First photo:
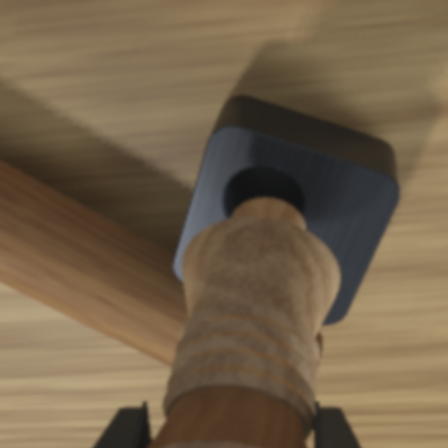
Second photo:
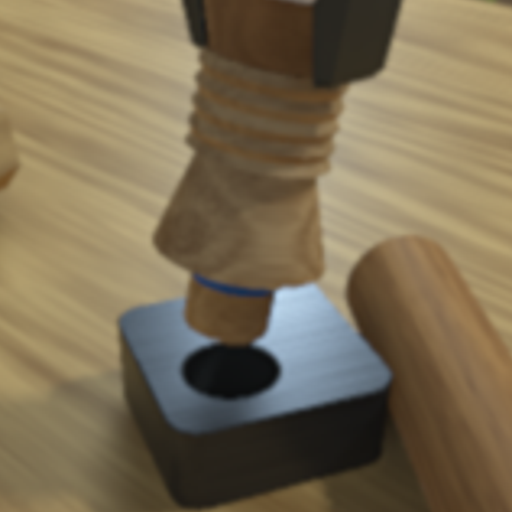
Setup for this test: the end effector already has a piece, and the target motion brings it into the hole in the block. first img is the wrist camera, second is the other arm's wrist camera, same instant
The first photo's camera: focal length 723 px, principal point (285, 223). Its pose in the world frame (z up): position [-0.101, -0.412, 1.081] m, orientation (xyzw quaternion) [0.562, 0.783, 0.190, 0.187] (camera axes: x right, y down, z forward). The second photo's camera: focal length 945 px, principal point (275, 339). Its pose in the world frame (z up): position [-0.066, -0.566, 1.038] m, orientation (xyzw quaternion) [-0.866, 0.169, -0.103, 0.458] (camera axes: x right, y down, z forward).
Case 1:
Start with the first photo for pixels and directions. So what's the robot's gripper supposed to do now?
Swing the piece's tail end 12° toward the camera, pivoting on its leading end. Move the piece 2.4 mm left. Then push it straight in.

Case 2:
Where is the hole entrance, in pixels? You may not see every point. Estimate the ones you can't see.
(263, 203)

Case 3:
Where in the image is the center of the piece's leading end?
(268, 225)

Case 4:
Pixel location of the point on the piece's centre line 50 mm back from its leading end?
(242, 390)

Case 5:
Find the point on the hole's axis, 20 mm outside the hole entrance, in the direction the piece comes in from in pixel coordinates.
(254, 242)

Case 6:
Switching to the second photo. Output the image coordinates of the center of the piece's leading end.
(225, 324)

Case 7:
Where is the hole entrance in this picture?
(231, 369)

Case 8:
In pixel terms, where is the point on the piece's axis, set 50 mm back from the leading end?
(268, 101)

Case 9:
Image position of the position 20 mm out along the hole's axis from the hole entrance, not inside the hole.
(231, 293)

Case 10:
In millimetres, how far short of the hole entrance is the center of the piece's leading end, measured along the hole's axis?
10.9 mm

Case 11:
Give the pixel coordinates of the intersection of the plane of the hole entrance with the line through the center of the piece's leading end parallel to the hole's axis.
(225, 364)

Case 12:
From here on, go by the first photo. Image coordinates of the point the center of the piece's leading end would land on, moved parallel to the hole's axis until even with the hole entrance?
(272, 204)
